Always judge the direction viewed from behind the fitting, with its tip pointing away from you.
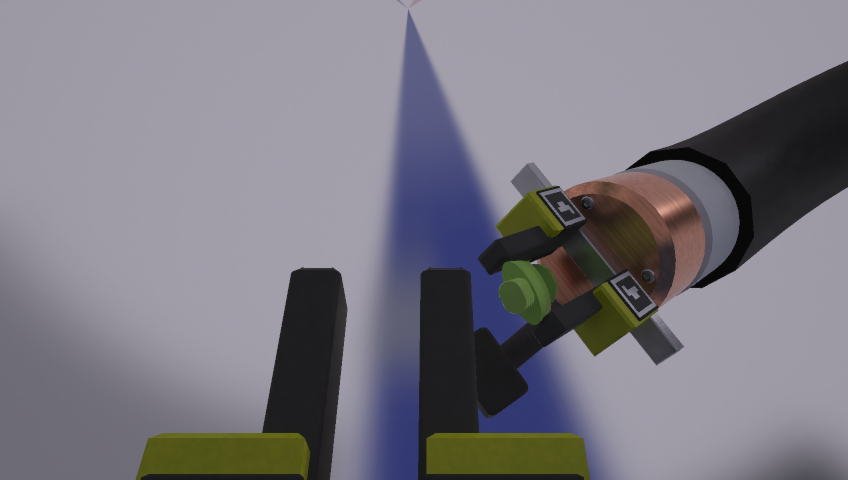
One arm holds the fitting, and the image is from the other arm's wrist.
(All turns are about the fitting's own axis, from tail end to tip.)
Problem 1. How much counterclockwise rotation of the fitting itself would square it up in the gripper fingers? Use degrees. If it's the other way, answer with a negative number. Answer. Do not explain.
-11.2
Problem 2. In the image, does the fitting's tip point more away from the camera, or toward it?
toward
